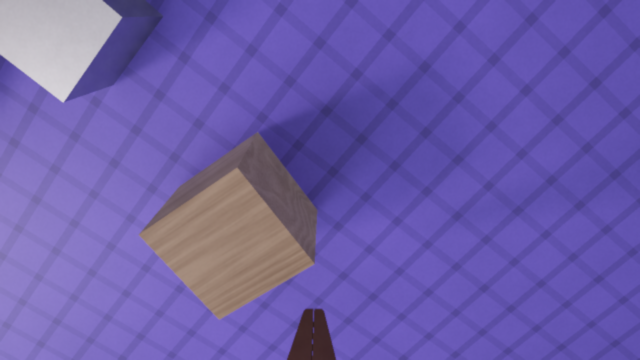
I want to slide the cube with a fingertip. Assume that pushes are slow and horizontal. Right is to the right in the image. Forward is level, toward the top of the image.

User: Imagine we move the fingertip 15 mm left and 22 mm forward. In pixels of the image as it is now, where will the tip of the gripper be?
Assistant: [265, 253]

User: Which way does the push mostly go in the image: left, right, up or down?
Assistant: up

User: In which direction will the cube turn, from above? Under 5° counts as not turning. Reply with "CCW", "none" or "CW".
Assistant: CCW

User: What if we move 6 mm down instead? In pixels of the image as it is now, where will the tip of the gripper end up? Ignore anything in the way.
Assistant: [314, 300]
